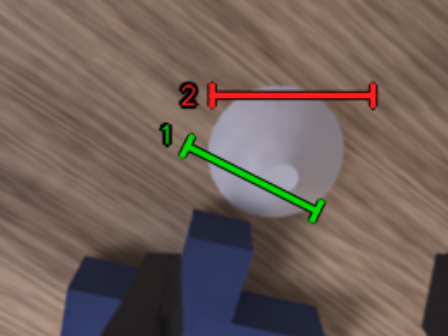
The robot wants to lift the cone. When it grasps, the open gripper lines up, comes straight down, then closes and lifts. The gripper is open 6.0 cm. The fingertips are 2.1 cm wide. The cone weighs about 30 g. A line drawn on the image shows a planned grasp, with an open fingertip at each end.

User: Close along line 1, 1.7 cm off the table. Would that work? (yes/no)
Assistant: no
